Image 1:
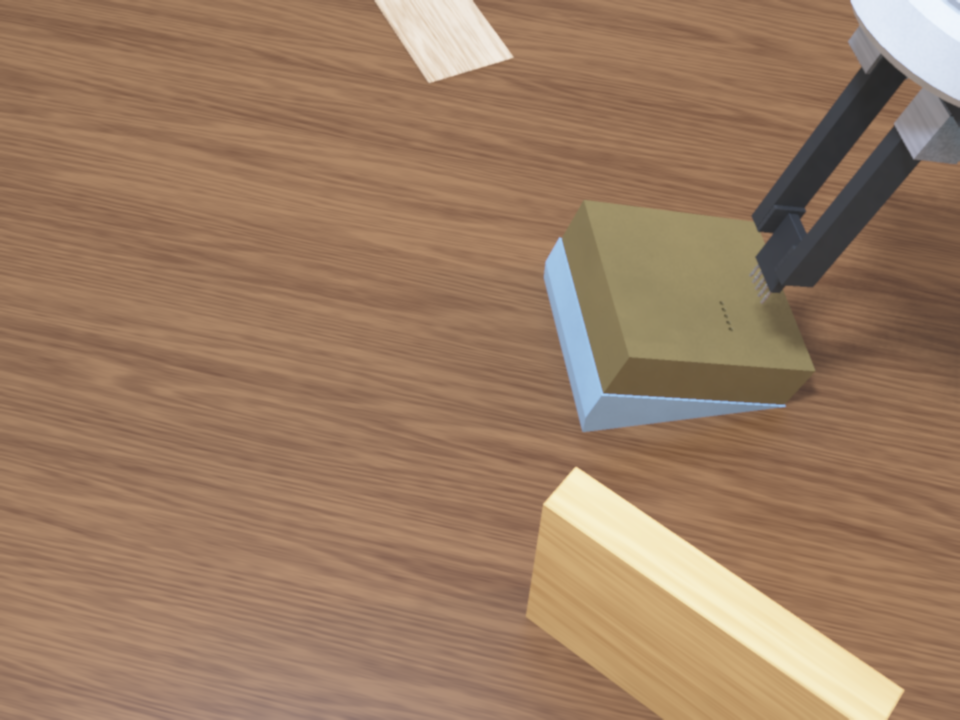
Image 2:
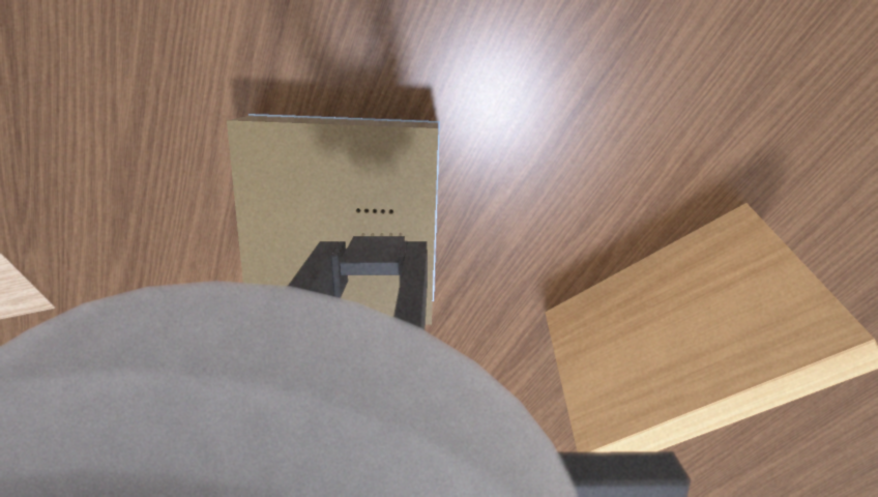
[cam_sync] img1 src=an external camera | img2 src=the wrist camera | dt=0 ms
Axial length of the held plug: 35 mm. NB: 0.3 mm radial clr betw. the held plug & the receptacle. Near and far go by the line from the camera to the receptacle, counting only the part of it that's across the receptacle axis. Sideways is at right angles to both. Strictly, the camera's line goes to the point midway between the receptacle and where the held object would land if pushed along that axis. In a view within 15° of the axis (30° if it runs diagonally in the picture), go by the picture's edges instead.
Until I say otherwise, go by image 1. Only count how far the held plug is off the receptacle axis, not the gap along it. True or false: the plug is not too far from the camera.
True
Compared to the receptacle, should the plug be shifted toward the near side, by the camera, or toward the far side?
Toward the far side, 5.7 mm.
